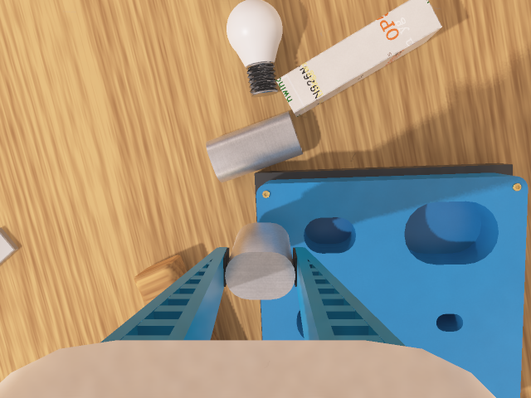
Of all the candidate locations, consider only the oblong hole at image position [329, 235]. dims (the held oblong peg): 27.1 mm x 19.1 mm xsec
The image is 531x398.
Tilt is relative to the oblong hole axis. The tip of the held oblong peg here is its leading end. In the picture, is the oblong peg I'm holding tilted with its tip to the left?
Yes
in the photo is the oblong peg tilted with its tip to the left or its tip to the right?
left
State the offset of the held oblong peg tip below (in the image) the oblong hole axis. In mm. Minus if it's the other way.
+0.9
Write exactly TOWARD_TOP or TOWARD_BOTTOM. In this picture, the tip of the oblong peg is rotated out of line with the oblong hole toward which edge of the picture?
TOWARD_TOP
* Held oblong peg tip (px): (262, 241)
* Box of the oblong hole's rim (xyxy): [304, 217, 355, 253]
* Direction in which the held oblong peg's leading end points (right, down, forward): [0.00, -0.16, 0.99]
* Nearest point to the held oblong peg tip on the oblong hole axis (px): (330, 240)
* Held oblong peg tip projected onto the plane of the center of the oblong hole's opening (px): (265, 235)
